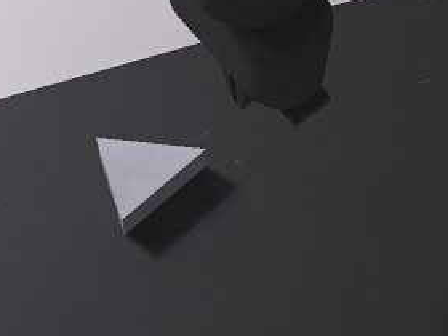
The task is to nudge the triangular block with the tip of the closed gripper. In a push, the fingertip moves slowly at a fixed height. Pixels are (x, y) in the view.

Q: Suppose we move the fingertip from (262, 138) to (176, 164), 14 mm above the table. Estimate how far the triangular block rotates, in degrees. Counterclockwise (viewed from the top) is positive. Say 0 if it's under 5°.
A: 0
